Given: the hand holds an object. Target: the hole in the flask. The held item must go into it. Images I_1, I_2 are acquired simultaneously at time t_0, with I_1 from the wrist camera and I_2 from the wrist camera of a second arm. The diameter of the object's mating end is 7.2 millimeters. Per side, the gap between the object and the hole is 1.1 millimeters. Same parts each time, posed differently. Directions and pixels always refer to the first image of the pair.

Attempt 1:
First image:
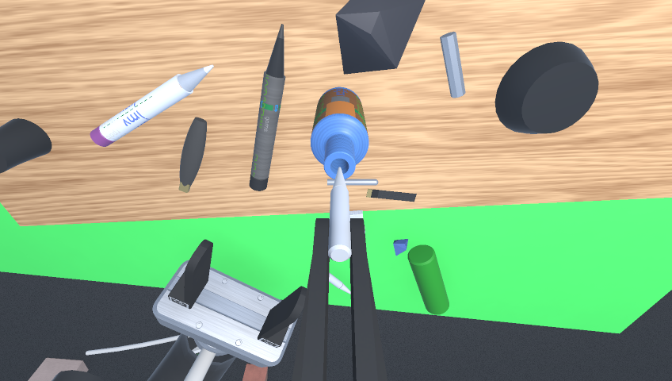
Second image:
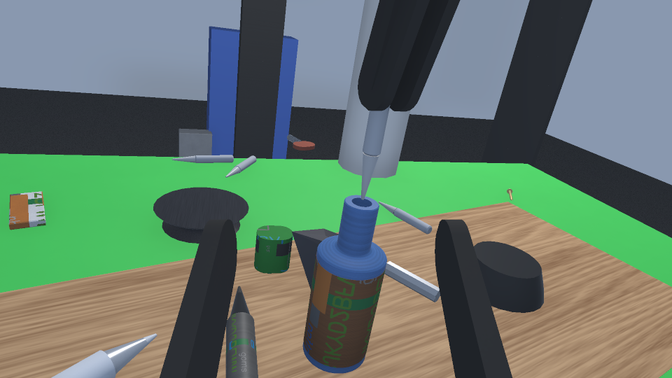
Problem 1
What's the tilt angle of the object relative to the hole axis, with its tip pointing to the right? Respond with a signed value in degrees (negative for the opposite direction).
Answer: 0

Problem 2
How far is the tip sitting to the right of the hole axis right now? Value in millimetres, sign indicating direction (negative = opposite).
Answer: 0.0

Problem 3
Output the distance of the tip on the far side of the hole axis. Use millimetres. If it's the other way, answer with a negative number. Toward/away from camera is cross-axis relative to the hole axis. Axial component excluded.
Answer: 0.0

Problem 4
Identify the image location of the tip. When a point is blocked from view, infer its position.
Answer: [339, 168]

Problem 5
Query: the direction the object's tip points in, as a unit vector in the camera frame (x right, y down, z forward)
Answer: [0.00, -0.56, 0.83]

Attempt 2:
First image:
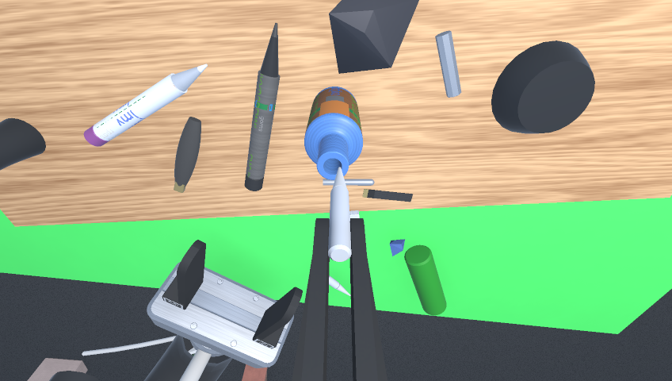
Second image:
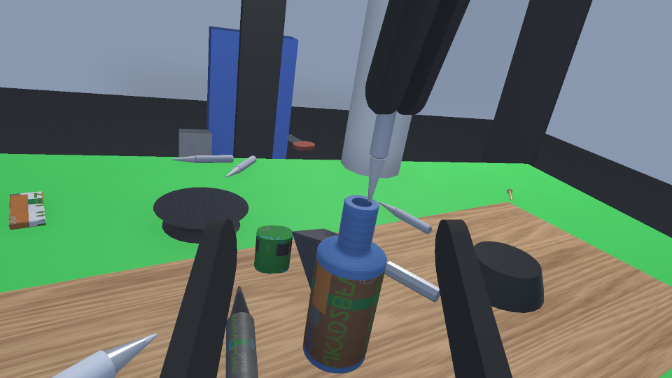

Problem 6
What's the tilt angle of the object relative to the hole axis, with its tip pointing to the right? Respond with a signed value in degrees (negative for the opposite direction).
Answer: 0

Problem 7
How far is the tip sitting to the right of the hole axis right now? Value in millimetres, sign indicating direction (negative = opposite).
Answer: 3.5

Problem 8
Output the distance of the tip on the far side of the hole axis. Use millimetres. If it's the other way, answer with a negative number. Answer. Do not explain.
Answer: 0.6

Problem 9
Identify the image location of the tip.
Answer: [339, 168]

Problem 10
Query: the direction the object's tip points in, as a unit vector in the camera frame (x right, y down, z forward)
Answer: [0.00, -0.56, 0.83]
